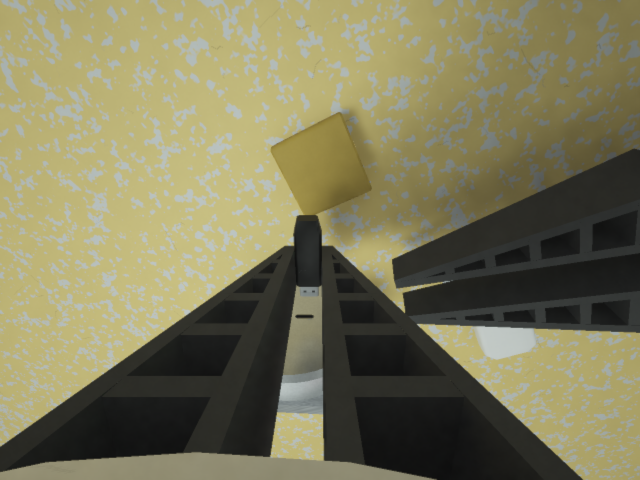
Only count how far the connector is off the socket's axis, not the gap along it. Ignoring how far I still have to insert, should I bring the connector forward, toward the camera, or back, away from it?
I should bring it back.
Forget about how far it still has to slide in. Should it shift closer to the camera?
No
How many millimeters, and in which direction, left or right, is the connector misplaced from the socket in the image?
2.8 mm, right
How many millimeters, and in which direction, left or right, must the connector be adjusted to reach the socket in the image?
2.8 mm, left
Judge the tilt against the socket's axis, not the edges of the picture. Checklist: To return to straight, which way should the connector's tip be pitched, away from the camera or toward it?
The tip should be pitched 10° toward the camera.
